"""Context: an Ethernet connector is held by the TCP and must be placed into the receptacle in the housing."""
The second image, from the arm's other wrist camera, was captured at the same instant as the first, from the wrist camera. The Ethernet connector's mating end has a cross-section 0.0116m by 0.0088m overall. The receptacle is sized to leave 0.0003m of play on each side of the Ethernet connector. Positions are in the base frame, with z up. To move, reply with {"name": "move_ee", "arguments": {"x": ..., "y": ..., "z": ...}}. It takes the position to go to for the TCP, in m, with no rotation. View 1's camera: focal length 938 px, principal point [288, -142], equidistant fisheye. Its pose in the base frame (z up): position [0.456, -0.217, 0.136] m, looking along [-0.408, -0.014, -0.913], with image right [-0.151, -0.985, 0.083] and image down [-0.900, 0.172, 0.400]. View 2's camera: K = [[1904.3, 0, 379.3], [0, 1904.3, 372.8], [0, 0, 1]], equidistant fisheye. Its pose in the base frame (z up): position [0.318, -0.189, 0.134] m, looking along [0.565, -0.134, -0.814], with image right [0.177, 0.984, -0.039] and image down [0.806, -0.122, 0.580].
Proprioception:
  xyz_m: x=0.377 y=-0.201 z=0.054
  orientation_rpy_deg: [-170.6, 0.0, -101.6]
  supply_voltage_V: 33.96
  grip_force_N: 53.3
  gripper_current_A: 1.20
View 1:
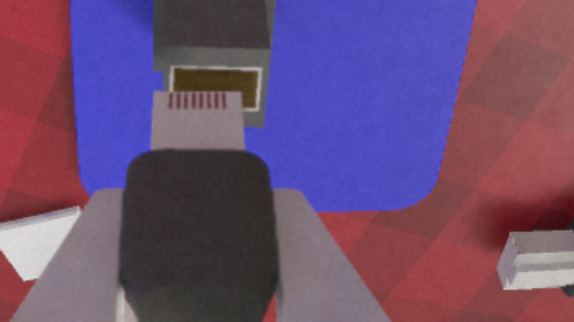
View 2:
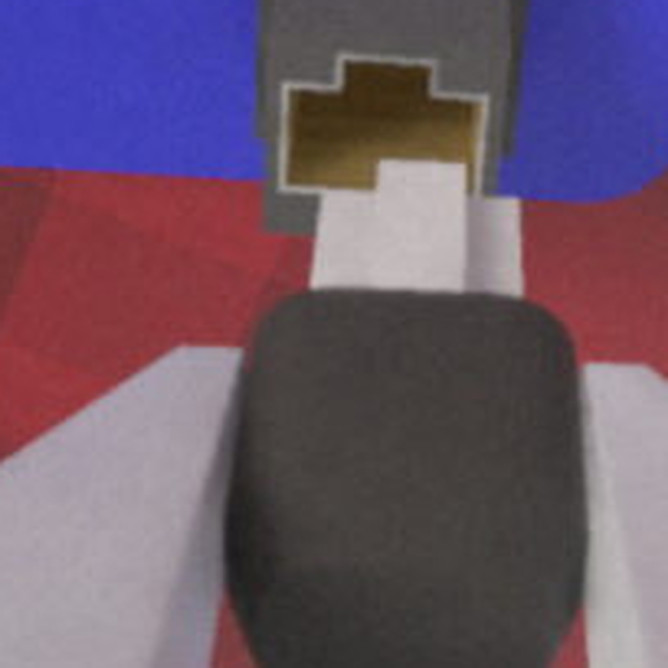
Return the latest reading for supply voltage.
33.96 V

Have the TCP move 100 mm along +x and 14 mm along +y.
{"name": "move_ee", "arguments": {"x": 0.477, "y": -0.187, "z": 0.054}}
